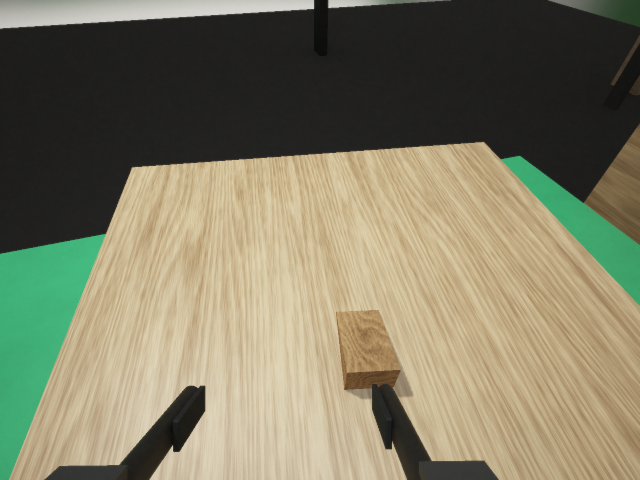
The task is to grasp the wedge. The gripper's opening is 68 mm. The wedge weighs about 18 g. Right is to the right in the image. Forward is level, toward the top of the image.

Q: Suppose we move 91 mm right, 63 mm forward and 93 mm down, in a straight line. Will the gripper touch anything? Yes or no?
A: Yes

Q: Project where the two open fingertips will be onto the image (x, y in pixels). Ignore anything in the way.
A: [379, 358] and [471, 357]

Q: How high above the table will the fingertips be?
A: -4 mm

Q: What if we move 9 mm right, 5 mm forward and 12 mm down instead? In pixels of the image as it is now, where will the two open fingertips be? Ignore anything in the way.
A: [233, 396] and [386, 395]

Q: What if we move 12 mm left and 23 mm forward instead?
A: [189, 346] and [339, 345]

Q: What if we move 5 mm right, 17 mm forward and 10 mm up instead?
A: [221, 348] and [381, 347]

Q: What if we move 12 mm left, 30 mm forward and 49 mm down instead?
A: [215, 377] and [335, 376]

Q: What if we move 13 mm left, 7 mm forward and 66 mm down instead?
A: [210, 430] and [332, 428]
